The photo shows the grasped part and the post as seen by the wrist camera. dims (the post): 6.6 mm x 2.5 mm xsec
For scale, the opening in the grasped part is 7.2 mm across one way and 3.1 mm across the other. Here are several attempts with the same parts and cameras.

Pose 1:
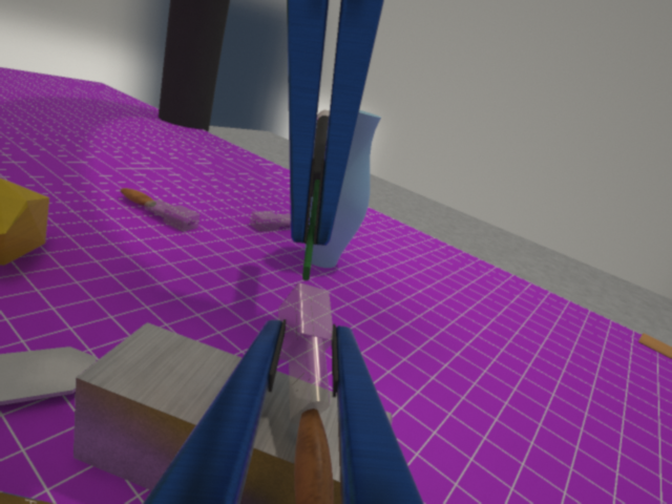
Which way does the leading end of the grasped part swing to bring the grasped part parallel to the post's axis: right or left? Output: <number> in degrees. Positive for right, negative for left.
+8.4

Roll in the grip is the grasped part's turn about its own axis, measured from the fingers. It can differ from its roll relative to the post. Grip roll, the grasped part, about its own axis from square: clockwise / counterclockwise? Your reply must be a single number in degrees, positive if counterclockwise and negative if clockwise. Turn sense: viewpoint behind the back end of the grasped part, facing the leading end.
-24.6

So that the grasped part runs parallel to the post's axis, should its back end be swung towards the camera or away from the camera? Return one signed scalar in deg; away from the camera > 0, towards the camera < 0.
-7.7

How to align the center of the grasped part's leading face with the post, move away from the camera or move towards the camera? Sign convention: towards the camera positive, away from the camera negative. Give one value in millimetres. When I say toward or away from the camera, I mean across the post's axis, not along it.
+2

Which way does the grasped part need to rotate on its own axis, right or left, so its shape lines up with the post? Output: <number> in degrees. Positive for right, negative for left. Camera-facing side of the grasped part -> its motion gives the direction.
-24.0

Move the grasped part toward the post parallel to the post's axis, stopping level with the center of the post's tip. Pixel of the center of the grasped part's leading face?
(305, 278)

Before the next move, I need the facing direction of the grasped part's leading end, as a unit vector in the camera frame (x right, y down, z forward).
[-0.10, -0.73, 0.68]

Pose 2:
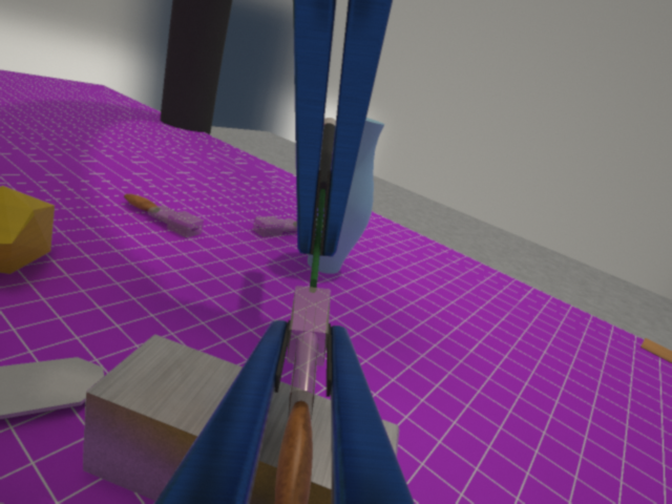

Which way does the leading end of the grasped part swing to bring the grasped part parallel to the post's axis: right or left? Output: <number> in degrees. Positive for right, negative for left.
0.0

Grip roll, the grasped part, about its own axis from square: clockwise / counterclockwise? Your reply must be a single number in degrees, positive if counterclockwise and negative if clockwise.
0.0

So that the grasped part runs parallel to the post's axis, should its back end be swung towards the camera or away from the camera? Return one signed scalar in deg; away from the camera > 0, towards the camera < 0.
0.0

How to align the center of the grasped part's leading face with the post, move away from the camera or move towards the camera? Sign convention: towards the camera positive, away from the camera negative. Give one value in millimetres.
0

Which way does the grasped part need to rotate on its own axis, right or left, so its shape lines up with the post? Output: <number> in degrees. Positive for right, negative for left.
0.0

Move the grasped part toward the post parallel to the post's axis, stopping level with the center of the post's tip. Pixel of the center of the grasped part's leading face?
(313, 285)

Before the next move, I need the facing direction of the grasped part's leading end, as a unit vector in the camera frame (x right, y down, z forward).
[0.03, -0.62, 0.78]

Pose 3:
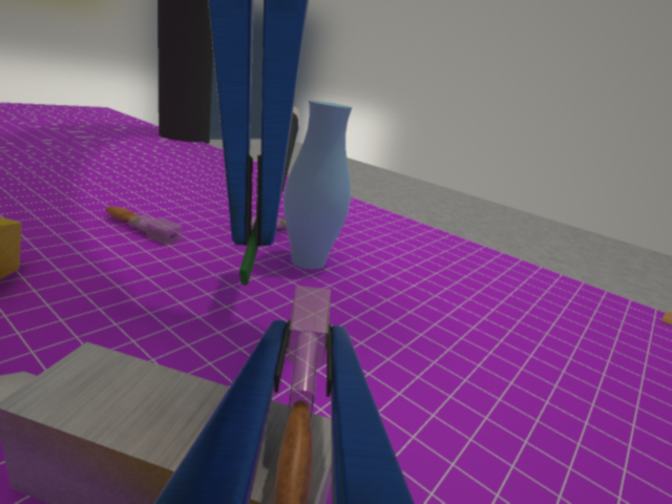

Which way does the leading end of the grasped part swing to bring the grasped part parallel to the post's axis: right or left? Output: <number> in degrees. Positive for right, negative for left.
0.0

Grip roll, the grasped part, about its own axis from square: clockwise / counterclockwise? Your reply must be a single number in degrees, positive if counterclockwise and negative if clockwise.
-0.6

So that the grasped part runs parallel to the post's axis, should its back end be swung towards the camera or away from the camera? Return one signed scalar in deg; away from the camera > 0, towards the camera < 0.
0.0

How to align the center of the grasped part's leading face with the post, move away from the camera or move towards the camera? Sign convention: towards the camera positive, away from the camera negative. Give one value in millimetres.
+4

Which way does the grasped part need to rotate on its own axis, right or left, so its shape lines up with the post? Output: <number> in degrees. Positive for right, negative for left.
-6.9

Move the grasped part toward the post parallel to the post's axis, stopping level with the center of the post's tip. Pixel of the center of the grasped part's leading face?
(311, 298)

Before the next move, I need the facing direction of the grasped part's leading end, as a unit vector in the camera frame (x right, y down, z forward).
[0.03, -0.62, 0.78]

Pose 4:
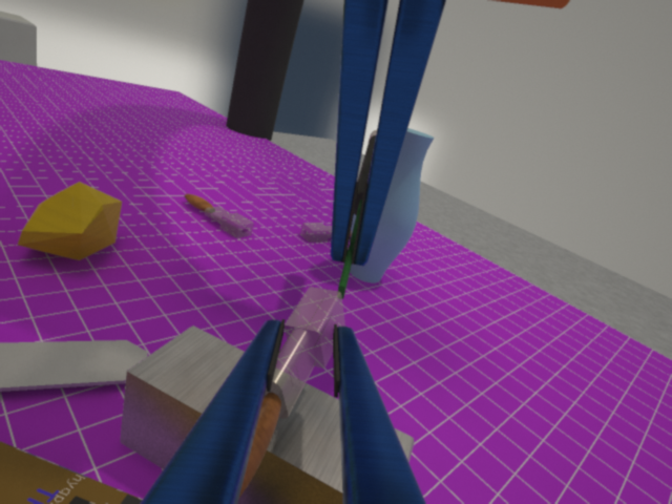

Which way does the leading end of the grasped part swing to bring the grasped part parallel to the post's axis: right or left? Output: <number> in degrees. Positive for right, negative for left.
-11.1

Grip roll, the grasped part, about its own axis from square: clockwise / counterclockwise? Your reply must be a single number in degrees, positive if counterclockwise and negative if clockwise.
+12.9

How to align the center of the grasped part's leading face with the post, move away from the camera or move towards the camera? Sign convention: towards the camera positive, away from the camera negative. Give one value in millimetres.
-4

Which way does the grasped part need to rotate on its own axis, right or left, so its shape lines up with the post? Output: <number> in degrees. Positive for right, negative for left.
+11.4

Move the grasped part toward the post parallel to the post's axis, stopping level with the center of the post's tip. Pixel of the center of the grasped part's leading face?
(334, 282)

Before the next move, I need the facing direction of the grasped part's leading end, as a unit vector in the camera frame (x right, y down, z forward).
[0.36, -0.55, 0.76]
